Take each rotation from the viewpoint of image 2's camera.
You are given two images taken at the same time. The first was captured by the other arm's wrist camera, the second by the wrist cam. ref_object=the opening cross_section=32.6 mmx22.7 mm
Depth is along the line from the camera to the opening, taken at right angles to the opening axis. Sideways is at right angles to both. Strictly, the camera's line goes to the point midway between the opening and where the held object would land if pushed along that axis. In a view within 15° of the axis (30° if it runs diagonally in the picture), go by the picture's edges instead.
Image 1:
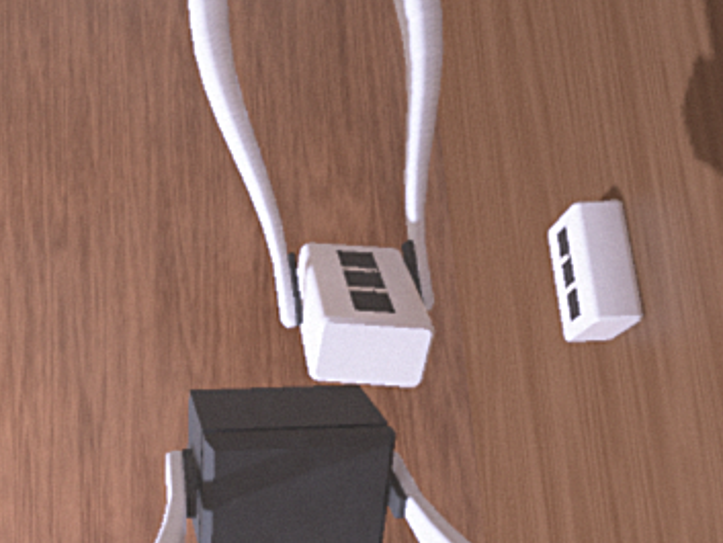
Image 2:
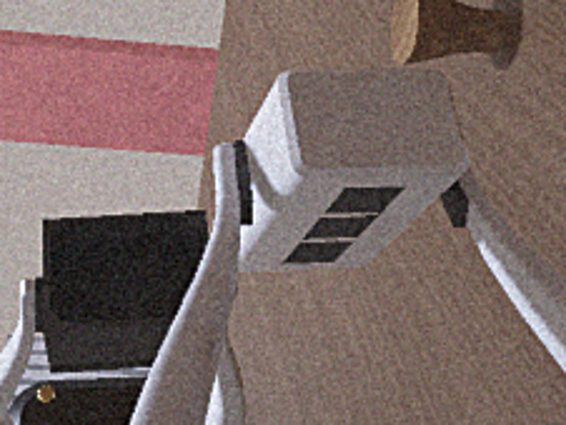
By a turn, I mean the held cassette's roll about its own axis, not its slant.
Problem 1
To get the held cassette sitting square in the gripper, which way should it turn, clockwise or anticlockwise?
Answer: Clockwise
